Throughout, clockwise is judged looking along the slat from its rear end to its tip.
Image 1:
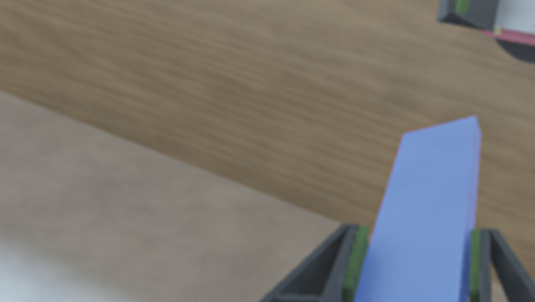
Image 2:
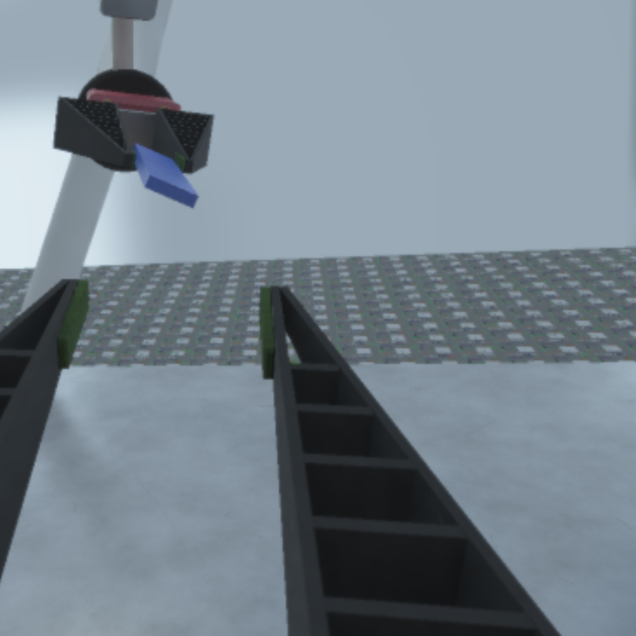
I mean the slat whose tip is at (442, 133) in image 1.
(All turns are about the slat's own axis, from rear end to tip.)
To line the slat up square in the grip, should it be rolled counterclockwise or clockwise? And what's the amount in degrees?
clockwise, 17°
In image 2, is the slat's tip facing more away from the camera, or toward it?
toward
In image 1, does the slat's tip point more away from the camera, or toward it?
away
